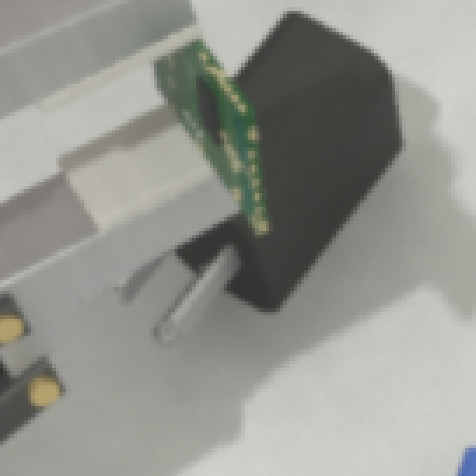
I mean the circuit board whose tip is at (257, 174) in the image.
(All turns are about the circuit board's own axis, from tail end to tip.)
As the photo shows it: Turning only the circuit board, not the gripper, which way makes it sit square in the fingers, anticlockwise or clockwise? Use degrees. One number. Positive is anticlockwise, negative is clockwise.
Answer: 12
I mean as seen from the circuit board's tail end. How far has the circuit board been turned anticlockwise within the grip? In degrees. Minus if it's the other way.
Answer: 12
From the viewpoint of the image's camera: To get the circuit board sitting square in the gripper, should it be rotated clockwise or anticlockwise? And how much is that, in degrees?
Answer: 12 degrees anticlockwise
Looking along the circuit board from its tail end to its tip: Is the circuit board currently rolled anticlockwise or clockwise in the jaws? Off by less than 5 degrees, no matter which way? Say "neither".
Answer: Anticlockwise
